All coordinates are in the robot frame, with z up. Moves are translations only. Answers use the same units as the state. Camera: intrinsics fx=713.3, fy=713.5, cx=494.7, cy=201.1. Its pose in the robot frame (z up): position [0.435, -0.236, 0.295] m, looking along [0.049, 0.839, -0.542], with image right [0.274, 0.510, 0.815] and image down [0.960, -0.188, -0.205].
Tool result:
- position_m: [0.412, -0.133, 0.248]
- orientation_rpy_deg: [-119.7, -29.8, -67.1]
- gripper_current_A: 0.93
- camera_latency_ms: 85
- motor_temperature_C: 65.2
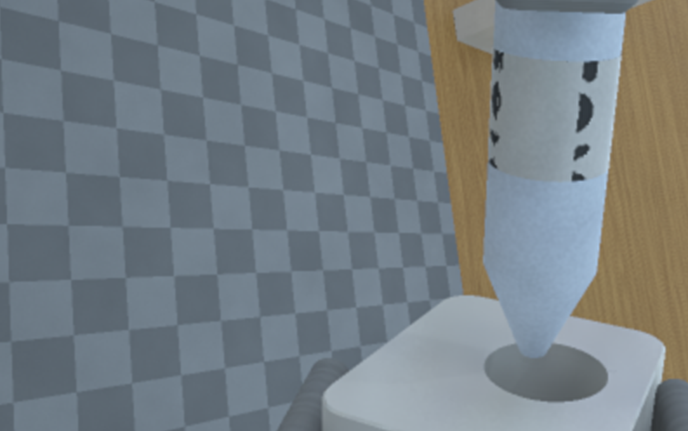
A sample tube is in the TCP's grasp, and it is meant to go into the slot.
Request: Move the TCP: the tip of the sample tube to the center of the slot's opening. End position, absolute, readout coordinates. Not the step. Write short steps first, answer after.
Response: Now at [0.412, -0.133, 0.248]
Move by [0.004, -0.001, 0.002]
x: 0.412 + 0.004 = 0.416
y: -0.133 - 0.001 = -0.134
z: 0.248 + 0.002 = 0.250
Answer: [0.416, -0.134, 0.250]
